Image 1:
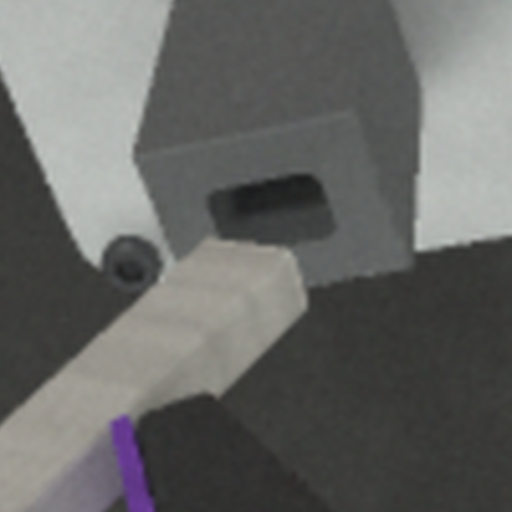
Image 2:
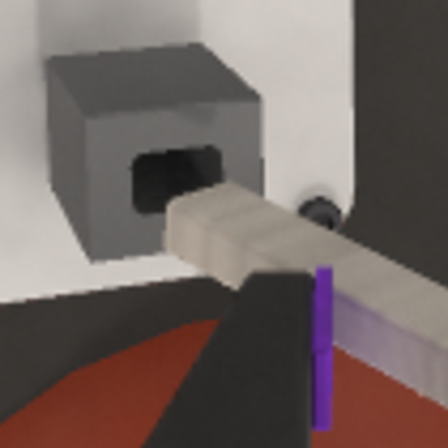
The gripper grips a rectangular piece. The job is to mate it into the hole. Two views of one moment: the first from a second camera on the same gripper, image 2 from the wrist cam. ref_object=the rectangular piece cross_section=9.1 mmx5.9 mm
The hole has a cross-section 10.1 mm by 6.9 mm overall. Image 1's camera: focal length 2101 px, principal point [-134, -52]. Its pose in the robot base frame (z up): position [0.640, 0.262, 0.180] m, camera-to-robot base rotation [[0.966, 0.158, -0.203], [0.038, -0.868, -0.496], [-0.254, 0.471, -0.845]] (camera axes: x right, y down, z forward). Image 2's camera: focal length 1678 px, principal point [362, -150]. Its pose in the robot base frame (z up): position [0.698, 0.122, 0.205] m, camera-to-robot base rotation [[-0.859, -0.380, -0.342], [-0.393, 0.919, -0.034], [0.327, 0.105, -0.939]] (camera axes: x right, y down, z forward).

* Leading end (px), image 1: [254, 274]
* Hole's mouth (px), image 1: [271, 214]
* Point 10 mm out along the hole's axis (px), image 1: [259, 286]
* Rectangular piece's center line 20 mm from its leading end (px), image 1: [108, 413]
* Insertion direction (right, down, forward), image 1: [0.25, -0.47, 0.84]
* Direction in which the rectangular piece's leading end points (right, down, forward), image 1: [0.66, -0.42, 0.62]
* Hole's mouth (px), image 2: [177, 180]
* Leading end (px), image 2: [200, 216]
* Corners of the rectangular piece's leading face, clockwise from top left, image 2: [166, 200], [235, 179], [232, 232], [164, 254]
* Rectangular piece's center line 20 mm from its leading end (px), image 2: [336, 287]
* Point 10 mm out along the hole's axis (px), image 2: [199, 208]
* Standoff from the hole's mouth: 9.7 mm
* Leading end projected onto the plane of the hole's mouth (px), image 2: [179, 188]
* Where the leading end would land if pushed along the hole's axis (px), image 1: [266, 205]

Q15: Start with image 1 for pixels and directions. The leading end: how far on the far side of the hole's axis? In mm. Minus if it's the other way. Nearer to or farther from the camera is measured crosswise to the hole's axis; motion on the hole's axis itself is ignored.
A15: -0.8

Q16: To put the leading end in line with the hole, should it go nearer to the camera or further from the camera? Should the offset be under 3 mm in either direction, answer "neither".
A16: neither

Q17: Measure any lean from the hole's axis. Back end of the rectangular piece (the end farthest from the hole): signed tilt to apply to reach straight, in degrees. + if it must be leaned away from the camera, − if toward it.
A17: -5°

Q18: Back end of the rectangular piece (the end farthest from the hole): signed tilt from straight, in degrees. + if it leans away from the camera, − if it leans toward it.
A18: 5°

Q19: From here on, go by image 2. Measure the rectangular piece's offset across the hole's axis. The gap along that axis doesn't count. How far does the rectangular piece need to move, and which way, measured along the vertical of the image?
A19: 1.0 mm toward the top

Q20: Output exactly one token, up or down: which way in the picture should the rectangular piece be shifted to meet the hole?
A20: up
